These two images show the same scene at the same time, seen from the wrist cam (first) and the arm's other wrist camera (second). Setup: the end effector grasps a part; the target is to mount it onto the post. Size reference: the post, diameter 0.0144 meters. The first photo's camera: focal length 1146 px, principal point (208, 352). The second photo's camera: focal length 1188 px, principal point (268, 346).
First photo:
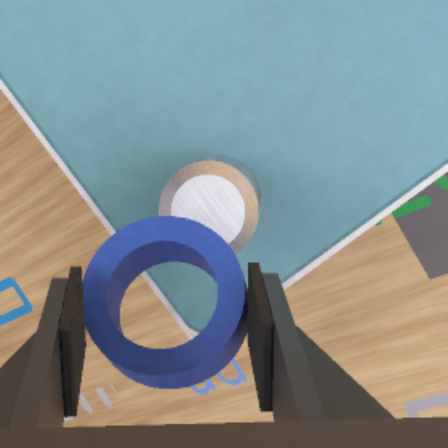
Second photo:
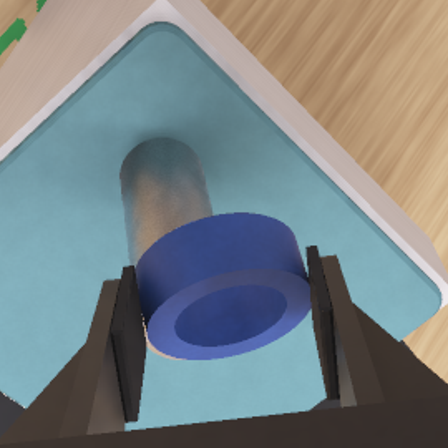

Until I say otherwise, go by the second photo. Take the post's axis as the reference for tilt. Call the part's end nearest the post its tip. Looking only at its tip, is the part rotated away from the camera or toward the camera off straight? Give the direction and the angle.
Toward the camera, 25°
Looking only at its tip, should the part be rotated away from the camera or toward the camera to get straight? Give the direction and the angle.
Away from the camera, 25°
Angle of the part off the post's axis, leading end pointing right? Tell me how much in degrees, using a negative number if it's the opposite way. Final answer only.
-3
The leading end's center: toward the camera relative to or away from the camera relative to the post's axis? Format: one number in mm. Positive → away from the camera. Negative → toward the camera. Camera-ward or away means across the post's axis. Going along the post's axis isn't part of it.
-13.4
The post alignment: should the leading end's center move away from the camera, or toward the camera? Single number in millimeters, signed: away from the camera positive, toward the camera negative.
13.4
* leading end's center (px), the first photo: (172, 312)
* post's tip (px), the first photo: (207, 212)
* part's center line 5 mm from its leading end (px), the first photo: (166, 302)
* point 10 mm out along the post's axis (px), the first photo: (204, 217)
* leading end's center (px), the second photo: (215, 261)
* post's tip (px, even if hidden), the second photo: (188, 328)
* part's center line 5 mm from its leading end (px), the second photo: (224, 292)
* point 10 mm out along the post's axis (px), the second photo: (195, 370)
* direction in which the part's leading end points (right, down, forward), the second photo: [-0.25, -0.86, 0.45]
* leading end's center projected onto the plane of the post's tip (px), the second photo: (211, 242)
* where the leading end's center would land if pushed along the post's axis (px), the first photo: (174, 307)
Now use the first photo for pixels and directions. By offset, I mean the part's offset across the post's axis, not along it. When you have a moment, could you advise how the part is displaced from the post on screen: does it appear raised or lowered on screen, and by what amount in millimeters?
Lowered, 13.7 mm
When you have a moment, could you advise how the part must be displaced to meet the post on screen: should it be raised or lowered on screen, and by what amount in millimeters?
Raised, 13.7 mm
